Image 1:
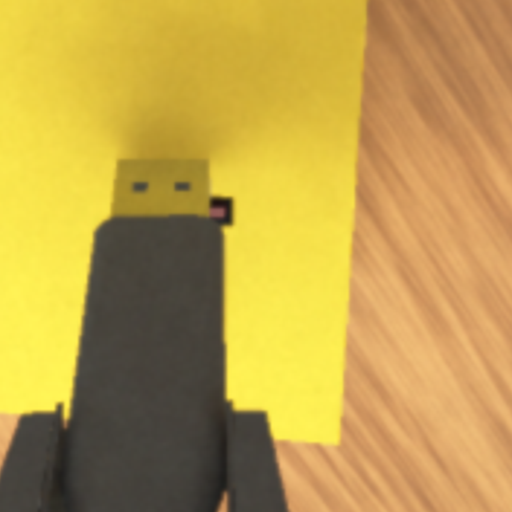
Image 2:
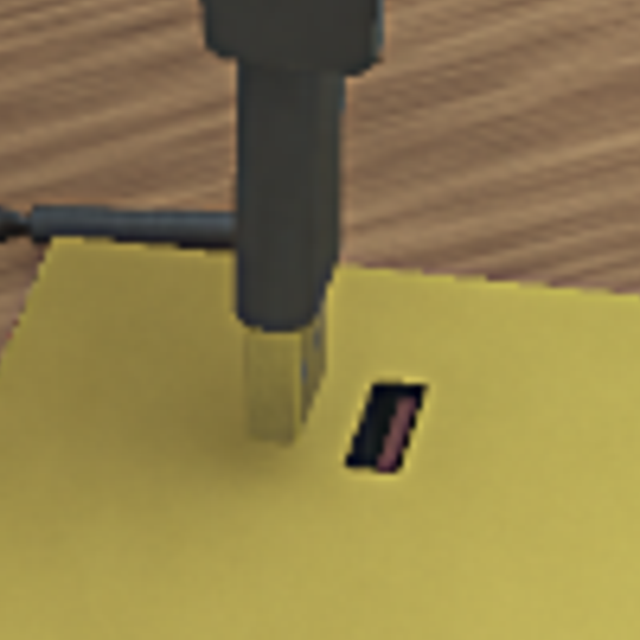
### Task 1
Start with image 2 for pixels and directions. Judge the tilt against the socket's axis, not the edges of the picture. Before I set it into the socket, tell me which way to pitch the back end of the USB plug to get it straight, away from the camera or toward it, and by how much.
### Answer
Toward the camera by 5°

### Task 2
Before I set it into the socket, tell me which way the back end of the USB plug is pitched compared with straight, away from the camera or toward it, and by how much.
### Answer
Away from the camera by 5°

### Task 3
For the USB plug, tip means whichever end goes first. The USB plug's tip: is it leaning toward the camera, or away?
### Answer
toward

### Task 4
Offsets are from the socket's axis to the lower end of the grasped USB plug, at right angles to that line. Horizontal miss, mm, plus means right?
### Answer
-8.5 mm

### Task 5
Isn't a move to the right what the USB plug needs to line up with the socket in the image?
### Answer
Yes

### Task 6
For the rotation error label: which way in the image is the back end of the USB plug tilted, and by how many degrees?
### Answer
Right, 4°

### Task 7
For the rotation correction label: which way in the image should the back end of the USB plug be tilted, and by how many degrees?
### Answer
Left, 4°
